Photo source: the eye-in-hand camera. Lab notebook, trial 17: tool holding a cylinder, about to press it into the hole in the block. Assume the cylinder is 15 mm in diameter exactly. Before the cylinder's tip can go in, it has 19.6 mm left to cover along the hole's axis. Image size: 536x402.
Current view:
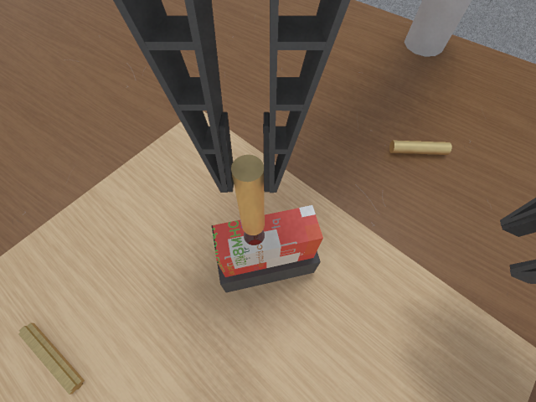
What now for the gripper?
It's lined up and straight, so push it straight in.
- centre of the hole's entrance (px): (254, 235)
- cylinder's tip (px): (253, 224)
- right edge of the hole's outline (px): (264, 234)
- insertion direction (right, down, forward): [-0.01, 0.46, 0.89]
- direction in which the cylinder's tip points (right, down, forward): [-0.01, 0.46, 0.89]
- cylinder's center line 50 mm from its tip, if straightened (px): (249, 186)
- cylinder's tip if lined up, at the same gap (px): (253, 224)
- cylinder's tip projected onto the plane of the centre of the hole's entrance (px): (254, 235)
